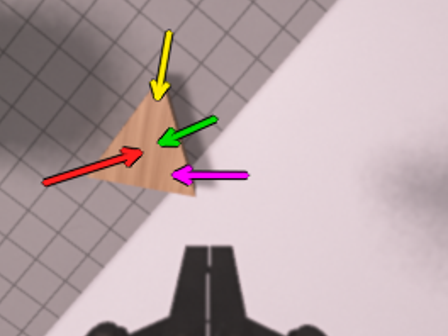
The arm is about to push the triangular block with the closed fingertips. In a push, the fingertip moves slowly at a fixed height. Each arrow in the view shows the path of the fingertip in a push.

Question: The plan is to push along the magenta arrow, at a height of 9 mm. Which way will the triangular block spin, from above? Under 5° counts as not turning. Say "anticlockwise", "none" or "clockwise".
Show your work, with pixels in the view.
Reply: The push goes from (245, 175) to (175, 174).
In the view, it goes mostly left.
The center of mass is at (149, 147).
The push's line passes below the center of mass.
Pushing left, below the center of mass, turns it clockwise.
Answer: clockwise
